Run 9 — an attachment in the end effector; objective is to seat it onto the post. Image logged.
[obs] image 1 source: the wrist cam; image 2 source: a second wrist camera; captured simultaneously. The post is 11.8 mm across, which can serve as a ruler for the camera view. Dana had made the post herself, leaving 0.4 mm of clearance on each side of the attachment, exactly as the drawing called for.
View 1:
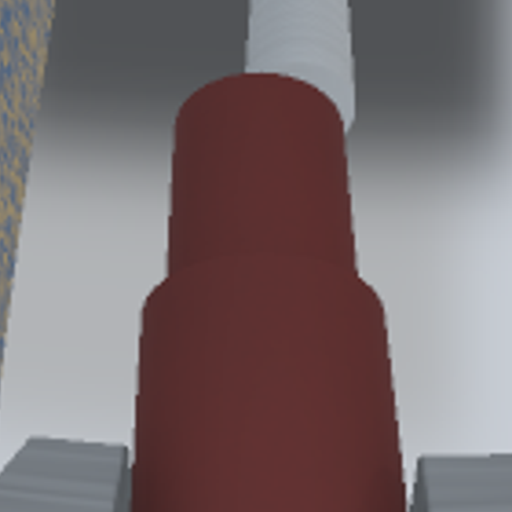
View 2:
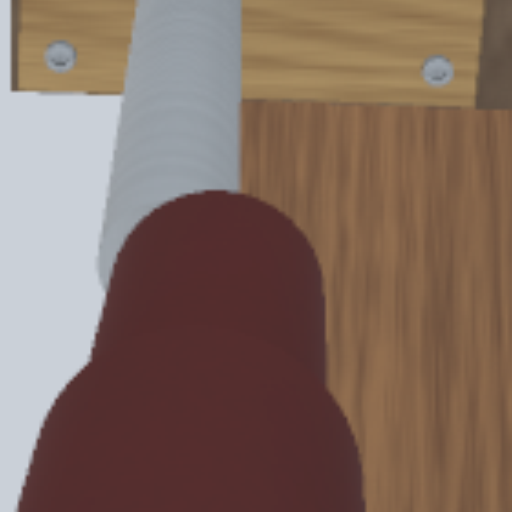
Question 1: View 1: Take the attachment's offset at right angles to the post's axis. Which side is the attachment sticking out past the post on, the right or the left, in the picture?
left
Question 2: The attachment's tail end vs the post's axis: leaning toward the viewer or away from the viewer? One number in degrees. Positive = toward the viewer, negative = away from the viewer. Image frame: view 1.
-9
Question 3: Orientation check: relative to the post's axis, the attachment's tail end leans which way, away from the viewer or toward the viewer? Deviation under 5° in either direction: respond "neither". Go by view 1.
away
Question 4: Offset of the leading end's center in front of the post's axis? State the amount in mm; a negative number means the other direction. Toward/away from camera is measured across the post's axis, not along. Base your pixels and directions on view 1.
0
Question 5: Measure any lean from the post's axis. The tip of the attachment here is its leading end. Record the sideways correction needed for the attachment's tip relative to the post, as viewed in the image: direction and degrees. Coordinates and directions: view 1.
Right, 2°
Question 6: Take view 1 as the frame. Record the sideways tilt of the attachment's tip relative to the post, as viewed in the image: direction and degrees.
Left, 2°
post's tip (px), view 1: [299, 108]
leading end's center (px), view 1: [258, 130]
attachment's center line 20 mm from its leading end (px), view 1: [262, 286]
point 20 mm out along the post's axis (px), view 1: [299, 234]
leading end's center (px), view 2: [217, 293]
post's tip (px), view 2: [168, 264]
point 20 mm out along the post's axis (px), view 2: [153, 449]
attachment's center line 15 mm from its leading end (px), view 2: [205, 402]
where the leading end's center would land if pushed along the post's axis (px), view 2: [218, 263]
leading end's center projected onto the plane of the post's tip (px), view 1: [260, 109]
